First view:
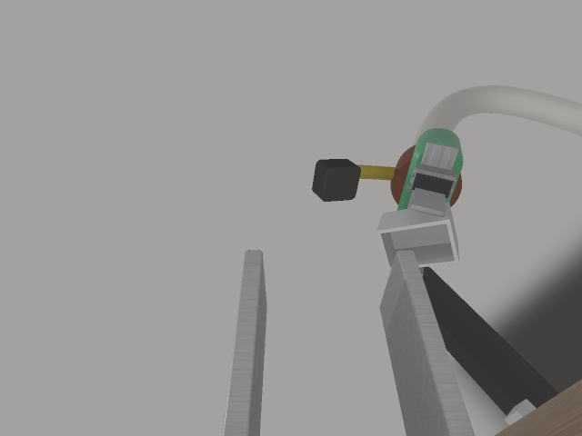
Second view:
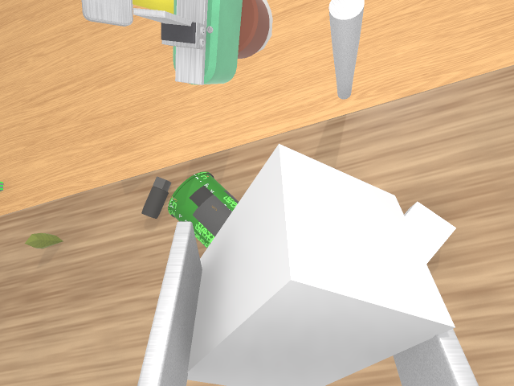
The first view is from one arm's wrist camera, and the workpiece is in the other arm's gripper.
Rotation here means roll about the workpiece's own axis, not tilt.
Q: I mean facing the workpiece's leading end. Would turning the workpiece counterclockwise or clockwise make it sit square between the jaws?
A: clockwise
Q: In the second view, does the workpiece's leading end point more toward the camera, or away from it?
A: away
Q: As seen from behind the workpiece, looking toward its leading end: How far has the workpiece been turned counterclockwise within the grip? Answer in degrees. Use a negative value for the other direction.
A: -28
